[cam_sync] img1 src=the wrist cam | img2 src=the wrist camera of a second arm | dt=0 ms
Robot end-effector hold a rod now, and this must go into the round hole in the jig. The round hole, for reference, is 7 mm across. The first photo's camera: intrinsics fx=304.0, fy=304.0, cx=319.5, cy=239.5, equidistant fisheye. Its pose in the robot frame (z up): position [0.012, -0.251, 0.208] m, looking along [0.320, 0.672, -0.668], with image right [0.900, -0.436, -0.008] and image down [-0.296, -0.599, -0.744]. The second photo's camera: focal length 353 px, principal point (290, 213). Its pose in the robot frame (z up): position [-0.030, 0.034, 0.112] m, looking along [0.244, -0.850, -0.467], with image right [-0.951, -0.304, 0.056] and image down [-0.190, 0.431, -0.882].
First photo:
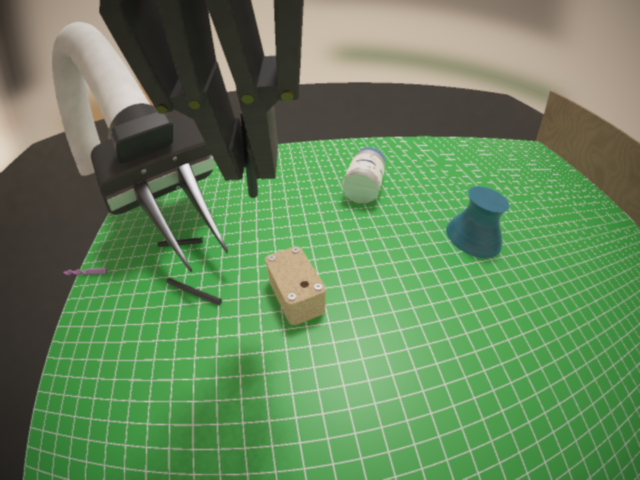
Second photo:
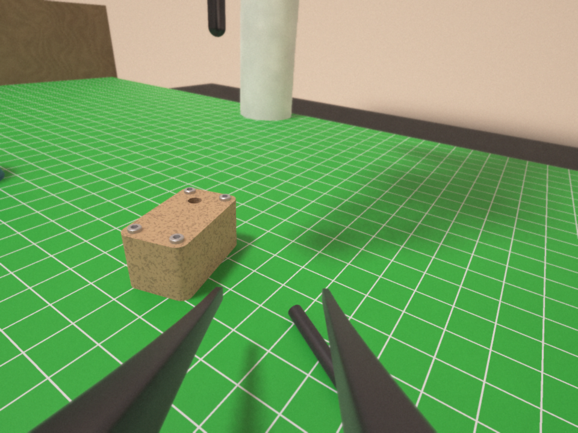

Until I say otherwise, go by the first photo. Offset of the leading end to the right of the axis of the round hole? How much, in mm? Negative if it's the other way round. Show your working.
Leading end at (253, 197), round hole at (304, 284)
Gap along the axis ≈ 78.6 mm
Pushed straight in, it lands at (269, 282)
Its miss has a component of 34.8 px left
Scale that way ≈ 1.3 px/mm
Offset = 34.8 / 1.3 = 26.8 mm
Answer: -26.8
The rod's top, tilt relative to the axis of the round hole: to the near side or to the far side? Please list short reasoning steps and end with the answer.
If it were straight, the rod would be seen about 57° from end-on
It's seen about 53° from end-on
Its top leans 57 - 53 = 4° to the near side, so its leading end points to the far side
Answer: Near side
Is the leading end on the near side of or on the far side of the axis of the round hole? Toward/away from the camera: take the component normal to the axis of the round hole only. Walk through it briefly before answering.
The first photo: leading end at (253, 197), round hole at (304, 284)
The second photo: leading end at (217, 37), round hole at (194, 200)
Let g be the gap along the axis, d the offset away from the first photo's camera, and s the offset to the right in the first photo
s ≈ -26.8 mm
In the first photo it looks 53.7 mm out along the axis: 0.64 g + 0.76 d + 0.07 s = 53.7
In the second photo it looks 60.1 mm out along the axis: 0.9 g - 0.29 d + 0.33 s = 60.1
Solving: g = 78.8 mm, d = 6.8 mm
Answer: Far side
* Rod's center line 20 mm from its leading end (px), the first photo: (251, 169)
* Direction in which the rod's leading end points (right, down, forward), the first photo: [-0.06, 0.70, 0.71]
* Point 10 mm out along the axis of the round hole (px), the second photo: (193, 182)
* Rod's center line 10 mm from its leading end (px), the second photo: (216, 6)
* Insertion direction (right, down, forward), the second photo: [-0.06, 0.88, 0.47]
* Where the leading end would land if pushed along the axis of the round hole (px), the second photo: (223, 221)
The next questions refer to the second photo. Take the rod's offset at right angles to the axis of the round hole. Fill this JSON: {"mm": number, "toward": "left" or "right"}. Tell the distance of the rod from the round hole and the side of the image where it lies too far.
{"mm": 13.6, "toward": "right"}
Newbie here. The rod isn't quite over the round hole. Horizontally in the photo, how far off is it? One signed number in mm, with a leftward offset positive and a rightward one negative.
-13.6 mm
